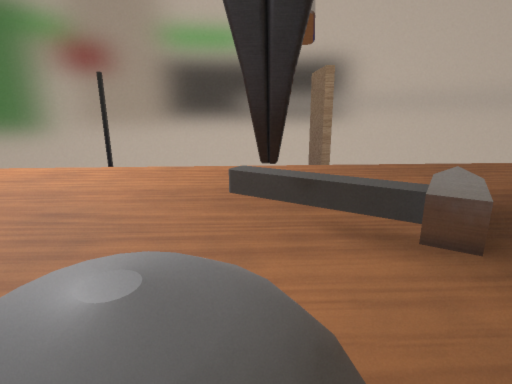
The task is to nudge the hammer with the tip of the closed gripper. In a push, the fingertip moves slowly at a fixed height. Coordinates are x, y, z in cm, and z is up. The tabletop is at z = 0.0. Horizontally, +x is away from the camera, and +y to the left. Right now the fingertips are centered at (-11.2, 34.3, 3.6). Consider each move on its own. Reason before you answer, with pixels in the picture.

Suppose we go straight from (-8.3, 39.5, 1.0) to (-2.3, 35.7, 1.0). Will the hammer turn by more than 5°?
Center of mass: (439, 201)
Path: (201, 190) to (251, 175)
Looking along the push, its line passes 15.8 cm left of the center of mass.
Pushing on the left turns it clockwise.
Answer: Yes.

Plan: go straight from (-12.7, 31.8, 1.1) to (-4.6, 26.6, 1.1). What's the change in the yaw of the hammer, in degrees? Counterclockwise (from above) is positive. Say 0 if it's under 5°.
Center of mass: (439, 201)
Path: (309, 204) to (352, 177)
Looking along the push, its line passes 7.0 cm left of the center of mass.
Pushing on the left turns it clockwise.
Answer: -43

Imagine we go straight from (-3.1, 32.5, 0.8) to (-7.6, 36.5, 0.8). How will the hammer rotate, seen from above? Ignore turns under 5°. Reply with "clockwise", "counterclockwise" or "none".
Center of mass: (439, 201)
Path: (285, 178) to (240, 190)
Looking along the push, its line passes 13.2 cm right of the center of mass.
Pushing on the right turns it counterclockwise.
Answer: counterclockwise
